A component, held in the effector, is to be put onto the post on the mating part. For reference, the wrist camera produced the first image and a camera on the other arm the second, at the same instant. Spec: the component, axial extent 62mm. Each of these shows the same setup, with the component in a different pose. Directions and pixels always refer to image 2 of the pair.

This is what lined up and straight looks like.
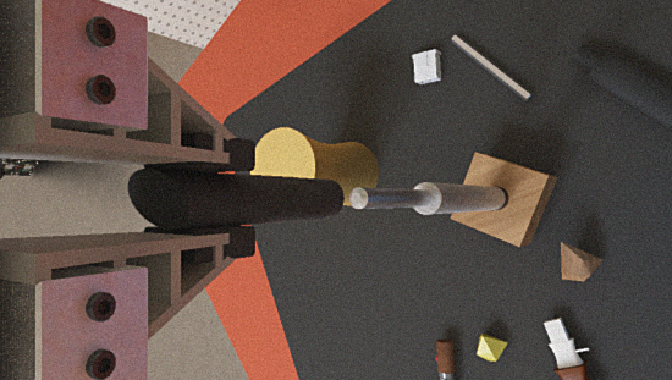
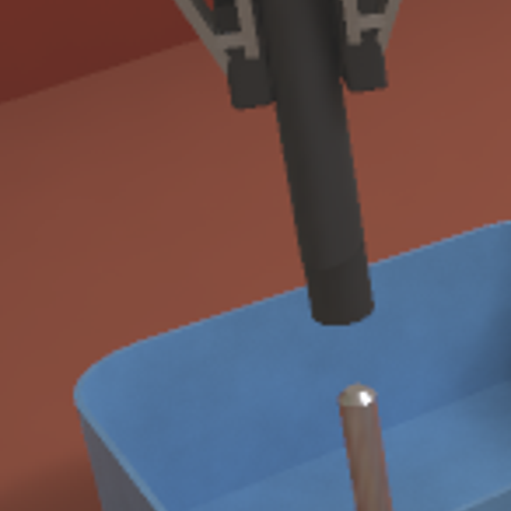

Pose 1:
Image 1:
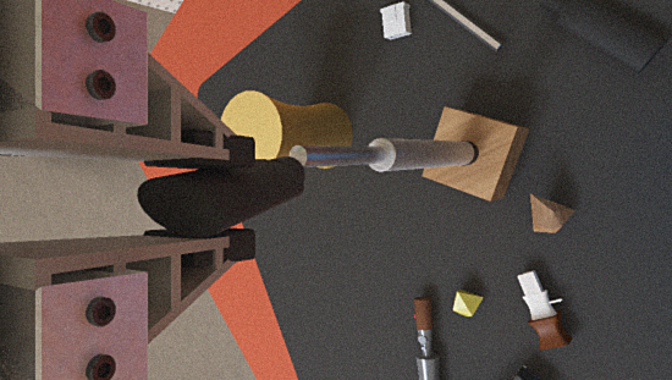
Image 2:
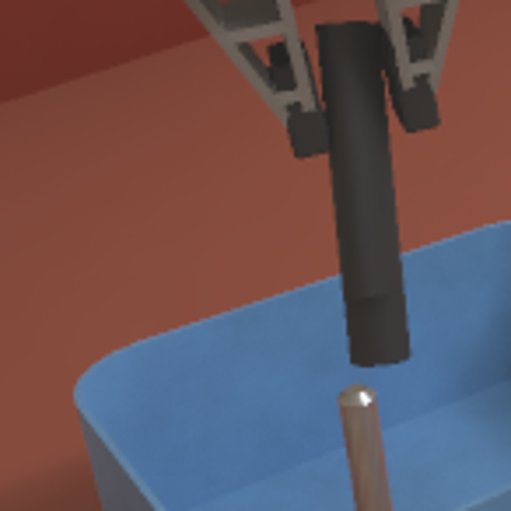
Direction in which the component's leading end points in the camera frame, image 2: [0.08, 0.99, 0.10]

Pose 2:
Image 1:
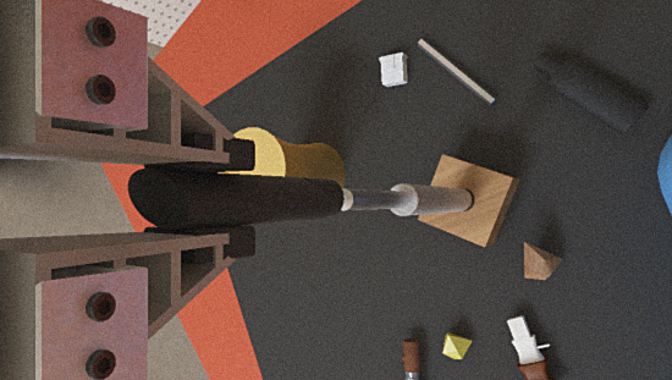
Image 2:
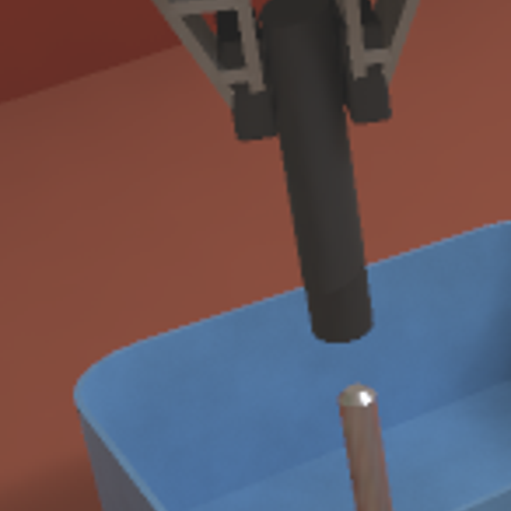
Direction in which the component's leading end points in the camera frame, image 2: [0.02, 0.87, 0.49]

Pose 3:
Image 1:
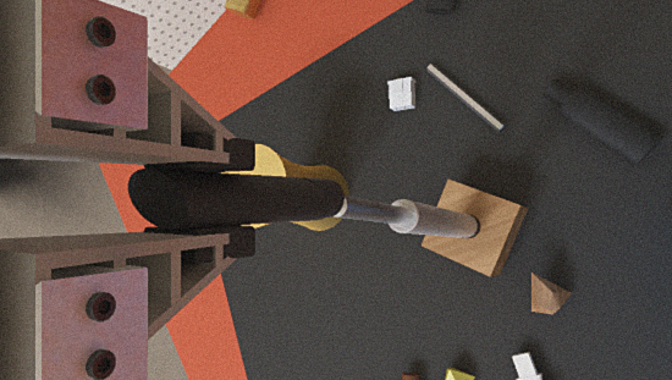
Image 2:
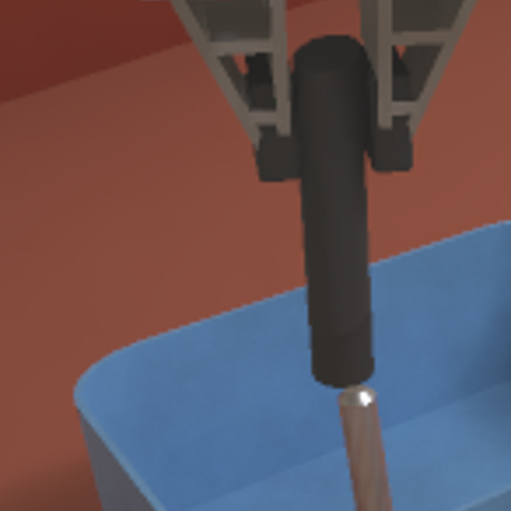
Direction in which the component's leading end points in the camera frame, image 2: [-0.05, 0.89, 0.45]

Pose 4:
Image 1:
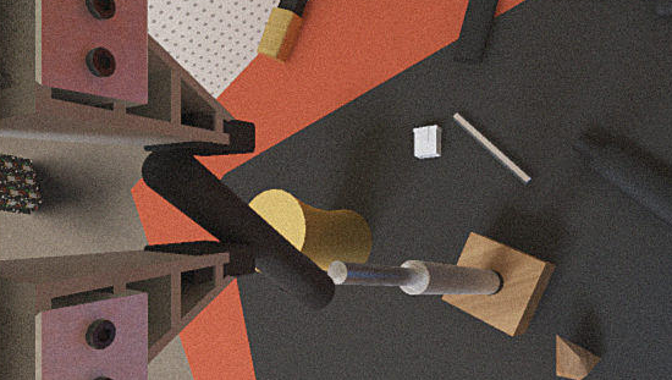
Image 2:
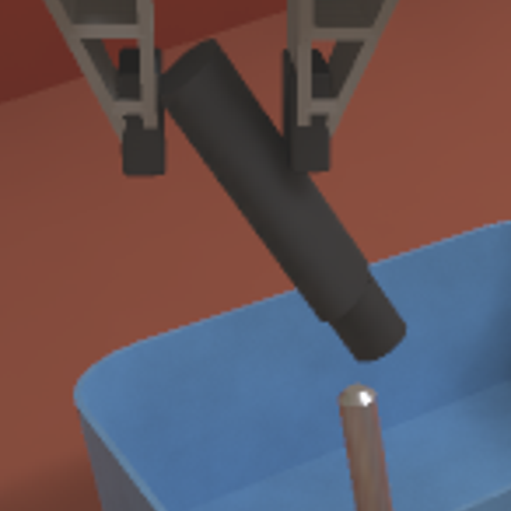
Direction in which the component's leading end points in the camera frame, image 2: [0.42, 0.76, 0.49]
